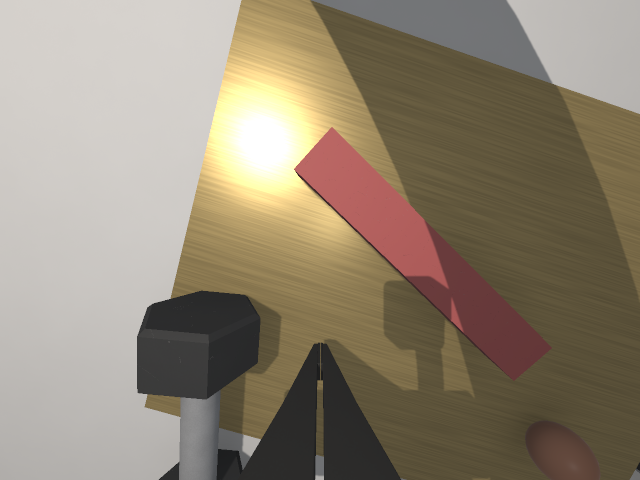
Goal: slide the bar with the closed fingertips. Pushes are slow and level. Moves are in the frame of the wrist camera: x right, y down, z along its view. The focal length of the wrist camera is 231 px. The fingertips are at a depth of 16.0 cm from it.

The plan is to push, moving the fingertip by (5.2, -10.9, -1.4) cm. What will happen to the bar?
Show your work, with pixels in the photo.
The push goes from (320, 349) to (403, 187).
In the photo, it goes mostly up.
The center of mass is at (419, 257). Projected to the push's height, it's at (424, 260).
The push's line passes left of the center of mass.
Pushing up, left of the center of mass, turns it clockwise.
Answer: It slides, and turns clockwise by about 25° (seen from above).
